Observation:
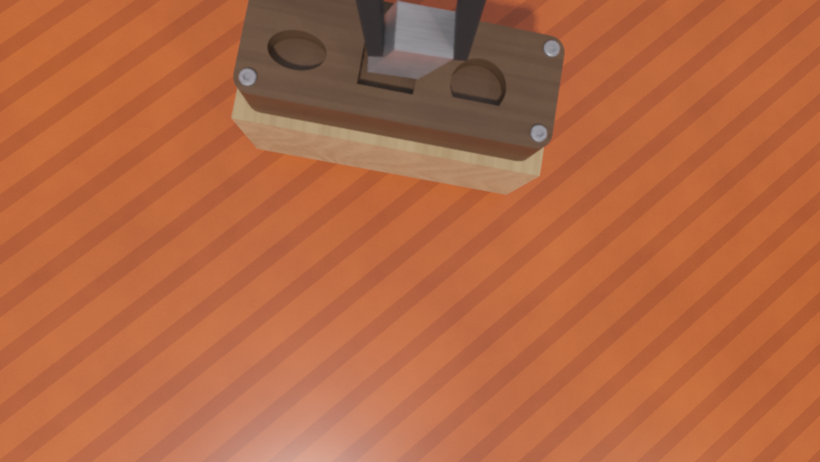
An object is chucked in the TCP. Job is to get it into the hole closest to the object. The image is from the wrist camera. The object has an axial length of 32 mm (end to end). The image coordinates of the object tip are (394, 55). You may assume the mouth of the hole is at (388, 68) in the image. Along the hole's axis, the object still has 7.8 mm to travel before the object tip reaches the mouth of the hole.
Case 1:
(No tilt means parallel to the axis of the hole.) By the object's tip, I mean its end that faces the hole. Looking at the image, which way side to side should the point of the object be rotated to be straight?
Right
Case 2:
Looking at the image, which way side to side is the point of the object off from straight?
Left
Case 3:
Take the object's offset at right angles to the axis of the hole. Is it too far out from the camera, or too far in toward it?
Too far out from the camera, 1.8 mm.
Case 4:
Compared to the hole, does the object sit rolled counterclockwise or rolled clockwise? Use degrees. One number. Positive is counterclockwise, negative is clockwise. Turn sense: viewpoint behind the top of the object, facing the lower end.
8
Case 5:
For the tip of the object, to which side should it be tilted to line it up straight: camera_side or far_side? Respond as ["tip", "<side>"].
["tip", "camera_side"]
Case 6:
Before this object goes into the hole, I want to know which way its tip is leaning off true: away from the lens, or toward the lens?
Away from the lens
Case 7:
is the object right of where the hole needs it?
yes
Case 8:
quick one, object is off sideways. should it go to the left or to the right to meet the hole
to the left
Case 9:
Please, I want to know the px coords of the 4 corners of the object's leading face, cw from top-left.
(369, 30), (420, 39), (418, 79), (367, 72)
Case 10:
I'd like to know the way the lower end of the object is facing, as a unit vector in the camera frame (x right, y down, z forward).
[-0.32, -0.08, 0.95]
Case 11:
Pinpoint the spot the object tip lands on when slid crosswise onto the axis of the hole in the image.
(389, 59)
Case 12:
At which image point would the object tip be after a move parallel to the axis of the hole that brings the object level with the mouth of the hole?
(393, 64)
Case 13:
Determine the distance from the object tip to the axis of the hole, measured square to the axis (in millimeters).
2.3 mm
